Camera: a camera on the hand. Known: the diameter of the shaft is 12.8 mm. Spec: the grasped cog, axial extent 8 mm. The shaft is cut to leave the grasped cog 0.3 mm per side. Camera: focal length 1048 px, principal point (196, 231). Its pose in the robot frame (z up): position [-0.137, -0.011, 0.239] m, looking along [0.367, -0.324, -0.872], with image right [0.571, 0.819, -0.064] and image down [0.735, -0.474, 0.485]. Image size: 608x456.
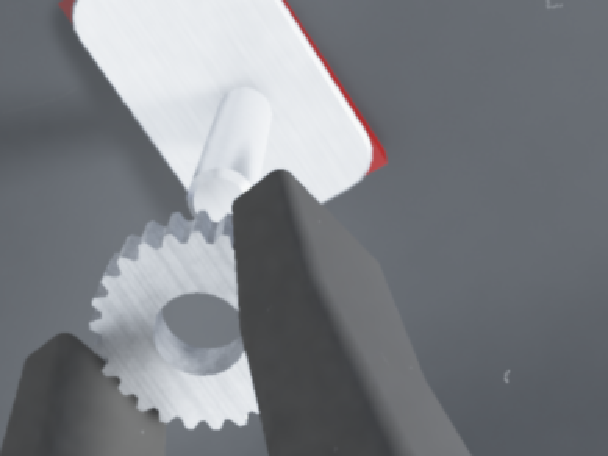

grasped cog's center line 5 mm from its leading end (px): (202, 325)

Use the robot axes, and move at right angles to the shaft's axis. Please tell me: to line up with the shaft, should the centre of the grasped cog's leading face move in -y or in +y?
-y

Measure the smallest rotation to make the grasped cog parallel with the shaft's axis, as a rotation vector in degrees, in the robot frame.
[1, 0, 0]

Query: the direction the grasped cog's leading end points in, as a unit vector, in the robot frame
[0.11, -0.02, -0.99]
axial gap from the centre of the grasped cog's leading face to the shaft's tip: 45.1 mm
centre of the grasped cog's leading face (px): (205, 309)
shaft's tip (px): (219, 202)
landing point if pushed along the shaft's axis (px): (234, 194)

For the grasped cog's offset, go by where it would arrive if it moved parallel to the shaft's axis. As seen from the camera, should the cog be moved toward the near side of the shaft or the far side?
far

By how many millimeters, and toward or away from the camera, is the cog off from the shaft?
2.2 mm toward the camera.
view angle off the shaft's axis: 23°
